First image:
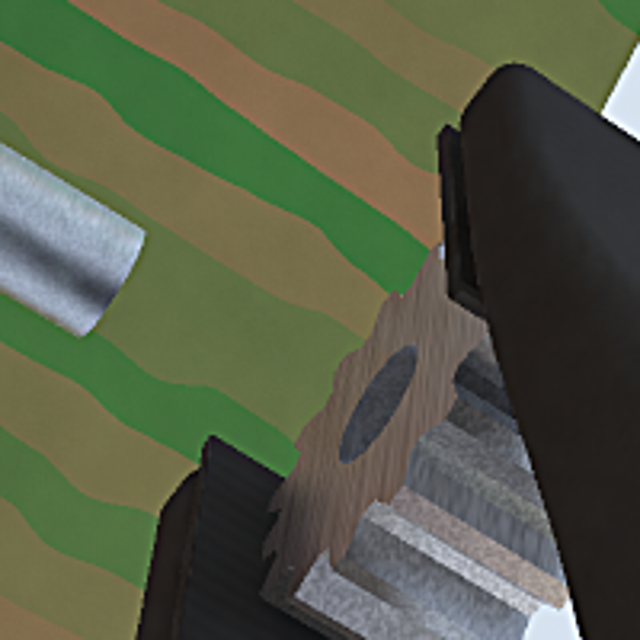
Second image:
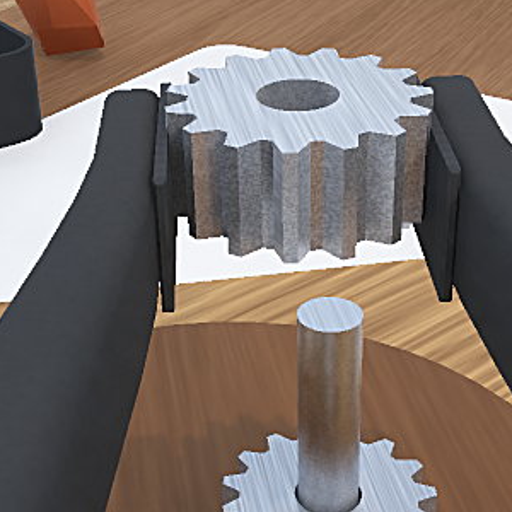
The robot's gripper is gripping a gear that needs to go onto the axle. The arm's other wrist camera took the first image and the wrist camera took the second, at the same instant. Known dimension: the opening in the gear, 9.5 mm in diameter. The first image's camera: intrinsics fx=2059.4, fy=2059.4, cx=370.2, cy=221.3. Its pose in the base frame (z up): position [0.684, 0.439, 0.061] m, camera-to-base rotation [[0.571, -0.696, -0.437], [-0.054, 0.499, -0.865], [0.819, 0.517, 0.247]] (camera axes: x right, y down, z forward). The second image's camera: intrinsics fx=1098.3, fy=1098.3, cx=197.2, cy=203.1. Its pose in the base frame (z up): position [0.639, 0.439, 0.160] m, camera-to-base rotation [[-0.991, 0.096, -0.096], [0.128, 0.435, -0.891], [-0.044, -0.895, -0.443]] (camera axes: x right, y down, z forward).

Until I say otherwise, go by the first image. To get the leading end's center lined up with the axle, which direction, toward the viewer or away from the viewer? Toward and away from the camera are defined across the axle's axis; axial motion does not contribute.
away
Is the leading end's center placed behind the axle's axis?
no
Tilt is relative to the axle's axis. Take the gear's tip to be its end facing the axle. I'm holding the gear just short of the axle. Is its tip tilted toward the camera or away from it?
Away from the camera.
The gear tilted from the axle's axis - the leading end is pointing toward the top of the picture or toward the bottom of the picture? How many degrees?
1 degree up
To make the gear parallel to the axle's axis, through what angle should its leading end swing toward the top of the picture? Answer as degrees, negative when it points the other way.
-1
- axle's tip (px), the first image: (110, 283)
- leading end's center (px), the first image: (377, 403)
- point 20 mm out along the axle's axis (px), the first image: (351, 427)
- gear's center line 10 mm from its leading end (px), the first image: (496, 477)
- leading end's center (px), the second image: (298, 197)
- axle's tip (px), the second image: (330, 314)
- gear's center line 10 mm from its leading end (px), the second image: (297, 120)
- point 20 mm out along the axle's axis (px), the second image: (331, 174)
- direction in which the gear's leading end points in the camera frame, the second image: [0.05, 0.88, 0.47]
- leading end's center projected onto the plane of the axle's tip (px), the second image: (298, 332)
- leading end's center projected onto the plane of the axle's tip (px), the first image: (140, 259)
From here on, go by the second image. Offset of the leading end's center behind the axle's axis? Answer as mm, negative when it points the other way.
-4.4
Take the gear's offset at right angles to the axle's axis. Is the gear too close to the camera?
Yes.
